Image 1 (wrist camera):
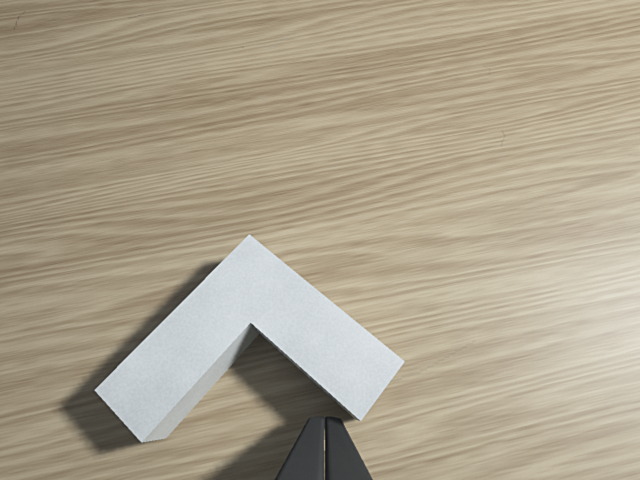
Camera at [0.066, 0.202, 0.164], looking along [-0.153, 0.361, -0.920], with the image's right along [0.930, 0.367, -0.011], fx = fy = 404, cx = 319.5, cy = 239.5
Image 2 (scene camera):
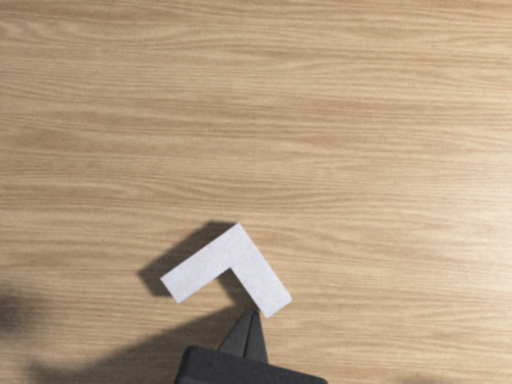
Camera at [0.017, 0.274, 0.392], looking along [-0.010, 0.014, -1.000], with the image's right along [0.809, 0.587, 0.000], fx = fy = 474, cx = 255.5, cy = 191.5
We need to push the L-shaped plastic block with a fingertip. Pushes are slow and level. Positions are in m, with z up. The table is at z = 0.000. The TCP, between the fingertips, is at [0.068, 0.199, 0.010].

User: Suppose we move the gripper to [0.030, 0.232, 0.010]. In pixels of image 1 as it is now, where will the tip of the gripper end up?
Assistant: [266, 298]

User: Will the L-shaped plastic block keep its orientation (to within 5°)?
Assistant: No

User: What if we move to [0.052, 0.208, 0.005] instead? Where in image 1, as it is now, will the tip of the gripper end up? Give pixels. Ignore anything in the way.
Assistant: [294, 382]
